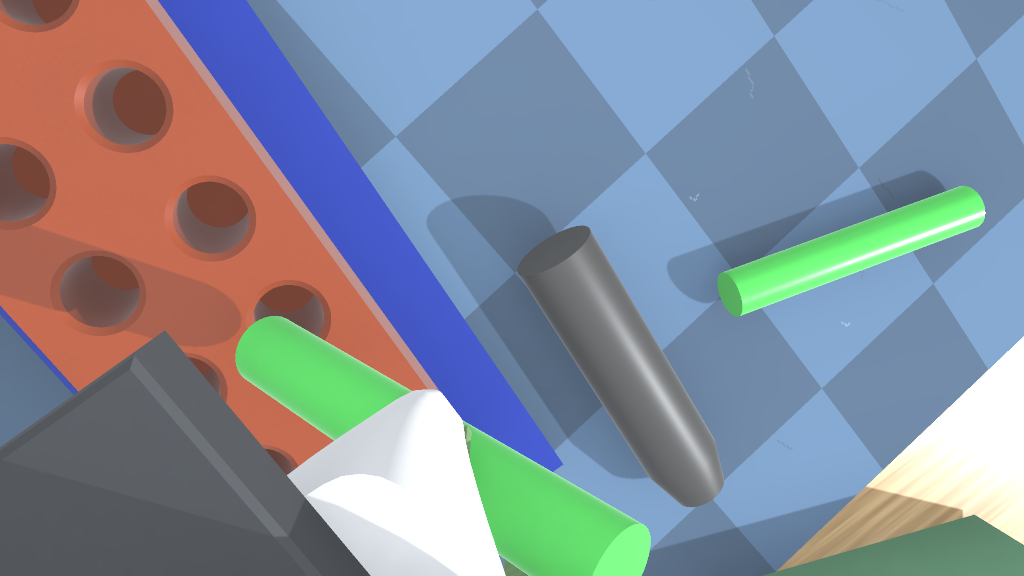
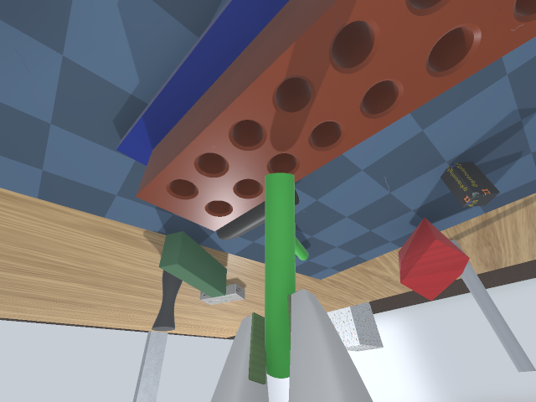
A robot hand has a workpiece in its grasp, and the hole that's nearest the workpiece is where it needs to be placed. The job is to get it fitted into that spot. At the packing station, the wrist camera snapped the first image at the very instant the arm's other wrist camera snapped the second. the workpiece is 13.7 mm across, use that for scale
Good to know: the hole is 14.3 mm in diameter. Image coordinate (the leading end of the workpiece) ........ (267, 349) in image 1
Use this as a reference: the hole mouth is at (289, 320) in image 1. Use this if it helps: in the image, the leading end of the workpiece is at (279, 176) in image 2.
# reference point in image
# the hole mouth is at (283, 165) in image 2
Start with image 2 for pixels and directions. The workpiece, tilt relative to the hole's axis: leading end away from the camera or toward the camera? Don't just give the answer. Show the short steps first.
If it were straight, the workpiece would be seen about 46° from end-on
It's seen about 78° from end-on
Its tail end leans 78 - 46 = 32° away from the camera, so its leading end points toward the camera
Answer: toward

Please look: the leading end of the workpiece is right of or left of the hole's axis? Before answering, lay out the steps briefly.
Leading end at (279, 176), hole at (283, 165)
Gap along the axis ≈ 11.2 mm
Pushed straight in, it lands at (277, 160)
Its miss has a component of 4.9 px left
Scale that way ≈ 1.99 px/mm
Offset = 4.9 / 1.99 = 2.5 mm
Answer: left

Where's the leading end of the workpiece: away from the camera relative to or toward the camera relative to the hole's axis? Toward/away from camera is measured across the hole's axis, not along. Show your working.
Image 2: leading end at (279, 176), hole at (283, 165)
Image 1: leading end at (267, 349), hole at (289, 320)
Let g be the gap along the axis, d the offset away from image 2's camera, and s the offset to the right in image 2
s ≈ -2.5 mm
In image 2 it looks 4.5 mm out along the axis: 0.69 g + 0.72 d + 0.01 s = 4.5
In image 1 it looks -4.5 mm across the axis (right is positive): 1.0 d + 0.04 s = -4.5
Solving: g = 11.1 mm, d = -4.4 mm
Answer: toward
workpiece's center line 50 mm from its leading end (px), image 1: (443, 460)
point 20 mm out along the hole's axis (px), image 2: (288, 195)
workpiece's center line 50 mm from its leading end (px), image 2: (280, 286)
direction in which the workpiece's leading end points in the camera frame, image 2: [0.00, -0.99, 0.11]
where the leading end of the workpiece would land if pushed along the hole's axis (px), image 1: (267, 333)
